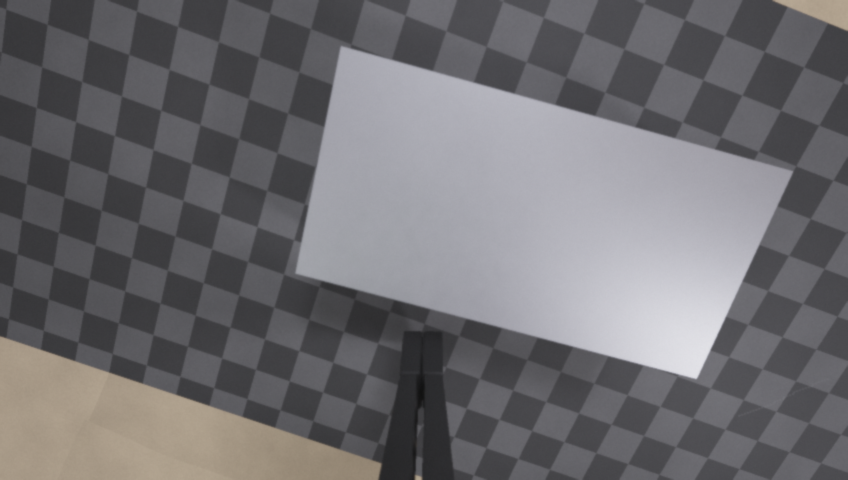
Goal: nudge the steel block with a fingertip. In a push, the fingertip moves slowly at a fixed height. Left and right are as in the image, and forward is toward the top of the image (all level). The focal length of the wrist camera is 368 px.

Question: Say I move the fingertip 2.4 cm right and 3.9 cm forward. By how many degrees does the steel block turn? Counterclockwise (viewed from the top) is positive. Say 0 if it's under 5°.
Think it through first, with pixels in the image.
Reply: The push goes from [423, 349] to [499, 238].
In the image, it goes mostly up.
The center of mass is at [516, 214]. Projected to the push's height, it's at [512, 212].
The push's line passes through the center of mass.
Pushing up, through the center of mass, slides it with almost no turn.
Answer: 0
